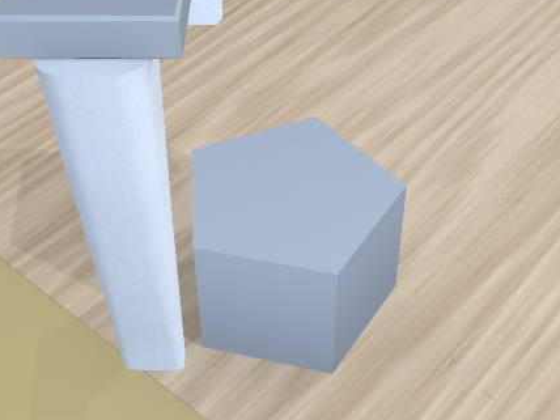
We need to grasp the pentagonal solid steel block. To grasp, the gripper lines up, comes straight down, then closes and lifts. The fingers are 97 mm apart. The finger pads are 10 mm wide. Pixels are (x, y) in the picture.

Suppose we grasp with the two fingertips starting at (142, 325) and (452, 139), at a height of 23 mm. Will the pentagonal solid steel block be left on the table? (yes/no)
no
